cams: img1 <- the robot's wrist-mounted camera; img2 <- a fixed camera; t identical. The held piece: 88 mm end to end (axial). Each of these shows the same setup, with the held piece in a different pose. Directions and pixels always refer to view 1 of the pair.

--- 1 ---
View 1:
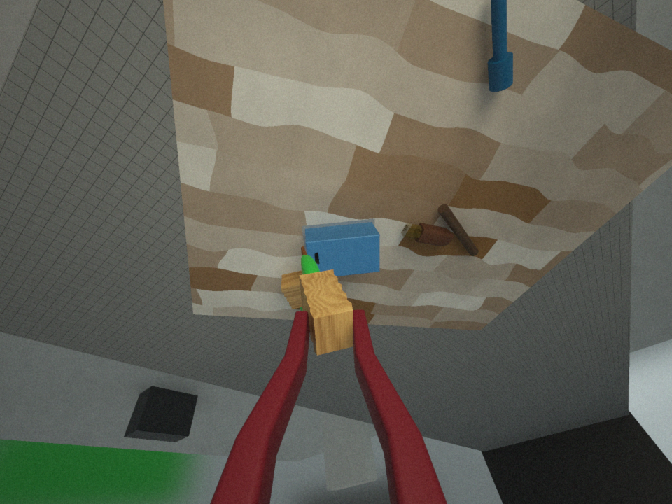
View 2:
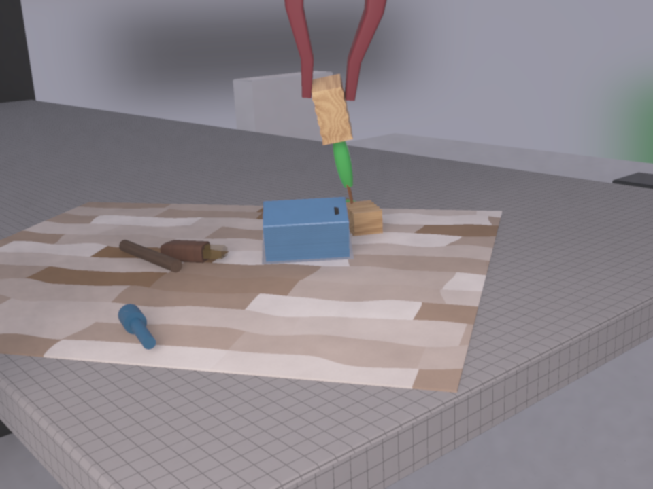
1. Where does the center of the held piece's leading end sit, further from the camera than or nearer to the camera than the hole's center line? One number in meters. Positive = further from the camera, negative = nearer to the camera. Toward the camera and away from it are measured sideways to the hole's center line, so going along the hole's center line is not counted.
-0.0155
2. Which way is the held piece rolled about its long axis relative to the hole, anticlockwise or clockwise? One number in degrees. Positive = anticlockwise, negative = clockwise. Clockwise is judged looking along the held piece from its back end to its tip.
-2
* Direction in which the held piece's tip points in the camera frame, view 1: [-0.27, -0.45, 0.85]
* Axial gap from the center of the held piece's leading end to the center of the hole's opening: 0.0176 m

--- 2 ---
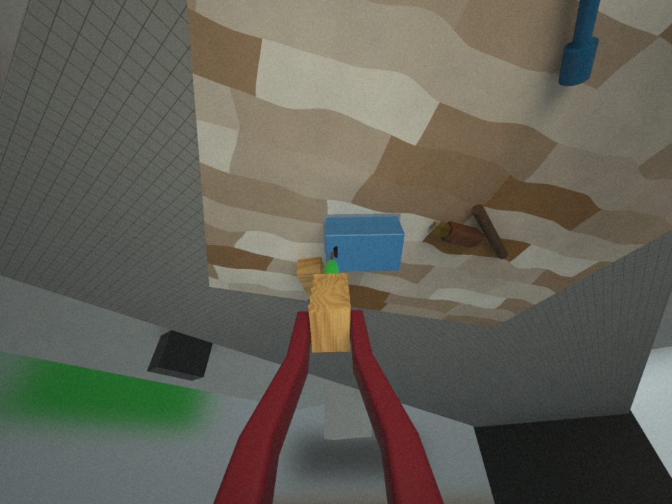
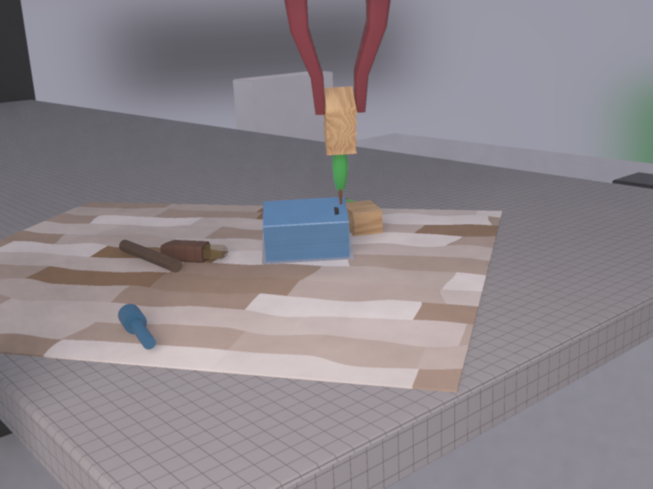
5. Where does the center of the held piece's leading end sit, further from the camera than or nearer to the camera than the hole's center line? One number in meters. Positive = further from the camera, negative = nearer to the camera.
-0.0014
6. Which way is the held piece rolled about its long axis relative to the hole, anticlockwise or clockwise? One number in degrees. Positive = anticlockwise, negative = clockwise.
1
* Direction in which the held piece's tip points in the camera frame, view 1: [0.00, -0.39, 0.92]
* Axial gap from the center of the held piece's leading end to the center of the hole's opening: 0.0096 m

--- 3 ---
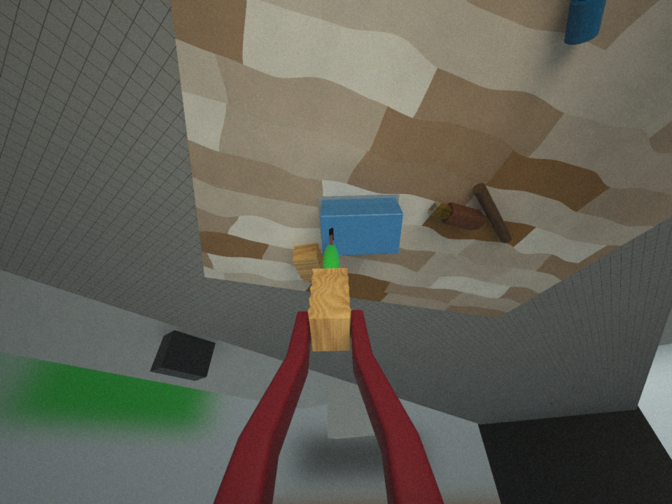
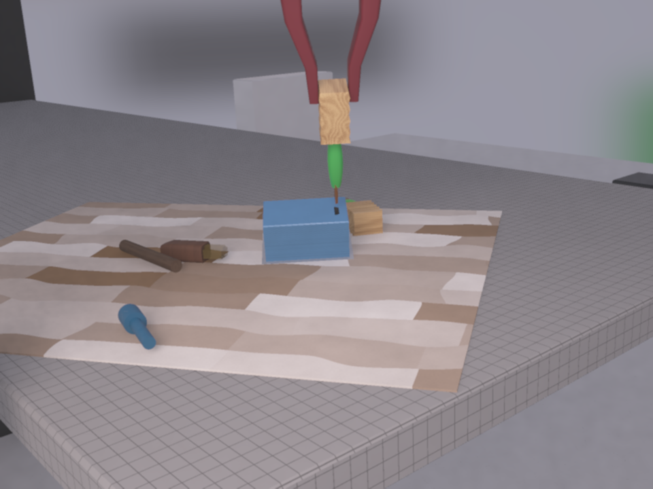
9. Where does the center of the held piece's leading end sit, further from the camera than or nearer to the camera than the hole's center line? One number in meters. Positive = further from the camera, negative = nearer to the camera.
0.0000
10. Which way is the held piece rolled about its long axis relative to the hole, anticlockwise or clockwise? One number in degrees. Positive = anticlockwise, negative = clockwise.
0
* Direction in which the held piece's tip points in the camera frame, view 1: [-0.01, -0.56, 0.83]
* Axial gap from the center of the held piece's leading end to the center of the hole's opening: 0.0087 m

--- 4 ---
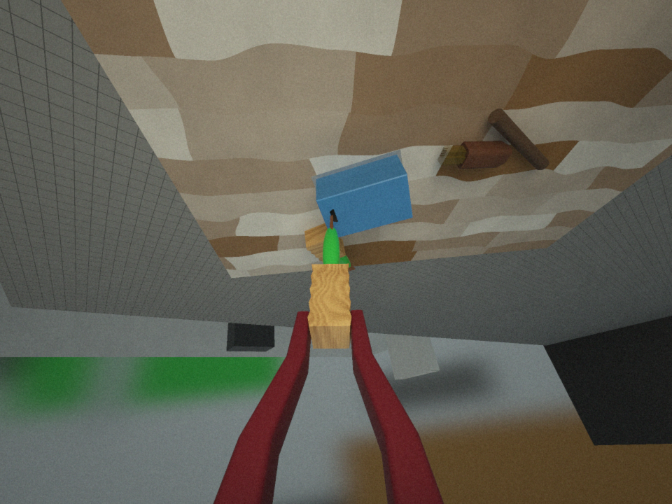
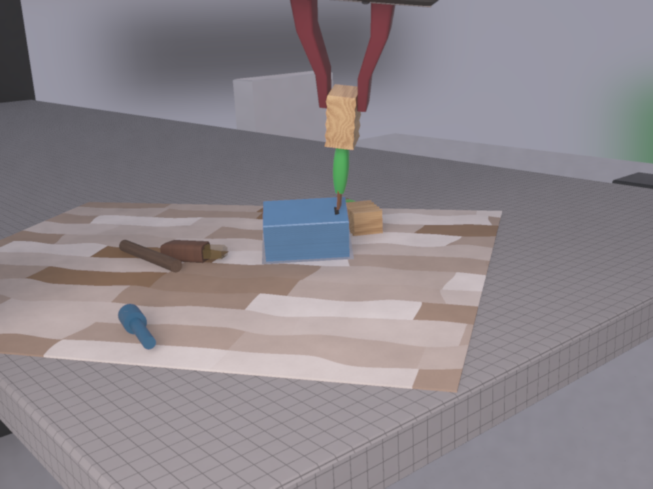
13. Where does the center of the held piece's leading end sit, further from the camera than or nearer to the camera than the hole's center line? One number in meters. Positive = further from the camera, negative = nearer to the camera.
0.0018
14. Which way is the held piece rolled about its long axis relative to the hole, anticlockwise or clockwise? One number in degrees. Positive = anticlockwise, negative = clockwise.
-15
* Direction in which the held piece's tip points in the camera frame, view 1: [0.00, -0.73, 0.68]
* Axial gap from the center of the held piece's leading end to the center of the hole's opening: 0.0023 m
